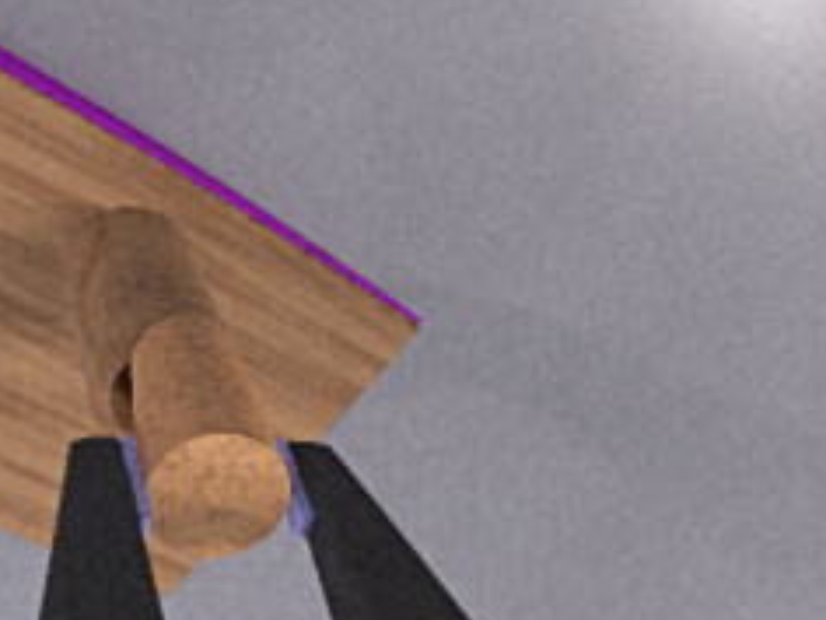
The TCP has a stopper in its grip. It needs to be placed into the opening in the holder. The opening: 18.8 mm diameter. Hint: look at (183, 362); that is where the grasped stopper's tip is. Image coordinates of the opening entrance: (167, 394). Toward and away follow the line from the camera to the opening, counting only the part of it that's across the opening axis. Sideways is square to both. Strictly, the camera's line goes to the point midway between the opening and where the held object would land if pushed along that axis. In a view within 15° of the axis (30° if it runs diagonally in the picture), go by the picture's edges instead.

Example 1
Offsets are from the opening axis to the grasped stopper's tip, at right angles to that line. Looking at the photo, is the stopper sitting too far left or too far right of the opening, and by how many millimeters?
Too far right, 3.9 mm
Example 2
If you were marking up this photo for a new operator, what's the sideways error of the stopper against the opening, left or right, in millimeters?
Right, 3.9 mm
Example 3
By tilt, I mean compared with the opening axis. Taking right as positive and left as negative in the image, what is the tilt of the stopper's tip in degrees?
2°
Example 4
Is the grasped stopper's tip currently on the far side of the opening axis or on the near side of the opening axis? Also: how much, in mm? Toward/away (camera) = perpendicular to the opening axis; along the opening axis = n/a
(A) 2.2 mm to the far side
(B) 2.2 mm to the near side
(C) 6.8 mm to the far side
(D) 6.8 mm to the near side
D
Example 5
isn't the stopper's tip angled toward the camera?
no
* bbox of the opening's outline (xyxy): [109, 345, 224, 440]
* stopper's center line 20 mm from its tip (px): (201, 432)
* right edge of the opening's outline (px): (223, 376)
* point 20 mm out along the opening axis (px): (192, 477)
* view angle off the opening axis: 39°
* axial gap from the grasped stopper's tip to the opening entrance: 2.2 mm
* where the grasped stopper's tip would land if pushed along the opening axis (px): (180, 354)
